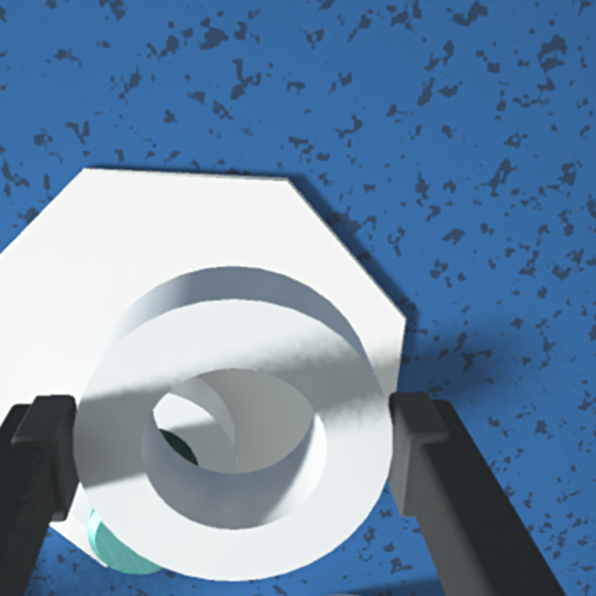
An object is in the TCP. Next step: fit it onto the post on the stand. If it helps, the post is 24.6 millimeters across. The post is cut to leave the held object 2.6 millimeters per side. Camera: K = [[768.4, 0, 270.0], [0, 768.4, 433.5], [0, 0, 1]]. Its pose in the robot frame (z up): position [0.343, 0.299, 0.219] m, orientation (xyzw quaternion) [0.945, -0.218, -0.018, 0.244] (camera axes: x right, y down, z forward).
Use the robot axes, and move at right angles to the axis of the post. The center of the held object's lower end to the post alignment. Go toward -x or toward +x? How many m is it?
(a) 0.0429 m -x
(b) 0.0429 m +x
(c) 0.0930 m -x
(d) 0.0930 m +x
a
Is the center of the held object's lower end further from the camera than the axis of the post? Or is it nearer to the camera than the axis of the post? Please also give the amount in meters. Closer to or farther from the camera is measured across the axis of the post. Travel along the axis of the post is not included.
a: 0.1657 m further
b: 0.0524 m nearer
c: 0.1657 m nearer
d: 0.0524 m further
b
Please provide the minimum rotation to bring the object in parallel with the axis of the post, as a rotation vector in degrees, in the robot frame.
[1, 1, 0]
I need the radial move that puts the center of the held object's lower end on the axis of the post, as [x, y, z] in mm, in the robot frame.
[-42.9, -35.4, 0.0]
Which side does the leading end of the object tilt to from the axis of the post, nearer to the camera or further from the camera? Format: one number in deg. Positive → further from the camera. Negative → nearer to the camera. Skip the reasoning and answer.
0
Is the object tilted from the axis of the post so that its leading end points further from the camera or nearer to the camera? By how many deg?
0°
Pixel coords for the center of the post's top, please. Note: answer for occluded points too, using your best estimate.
[137, 539]
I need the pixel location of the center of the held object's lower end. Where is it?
[234, 403]
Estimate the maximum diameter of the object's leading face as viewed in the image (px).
280
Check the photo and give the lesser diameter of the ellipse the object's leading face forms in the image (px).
253
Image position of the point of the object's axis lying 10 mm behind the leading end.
[234, 428]
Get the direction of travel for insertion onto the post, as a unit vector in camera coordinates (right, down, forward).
[-0.07, -0.47, 0.88]
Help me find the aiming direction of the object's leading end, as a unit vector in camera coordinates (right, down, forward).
[-0.05, -0.46, 0.89]
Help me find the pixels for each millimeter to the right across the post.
4.1
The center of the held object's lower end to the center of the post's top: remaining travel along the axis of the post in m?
0.0289 m
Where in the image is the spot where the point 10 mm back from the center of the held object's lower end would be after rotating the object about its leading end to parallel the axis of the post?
[235, 428]
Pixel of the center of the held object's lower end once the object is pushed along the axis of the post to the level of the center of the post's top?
[229, 345]
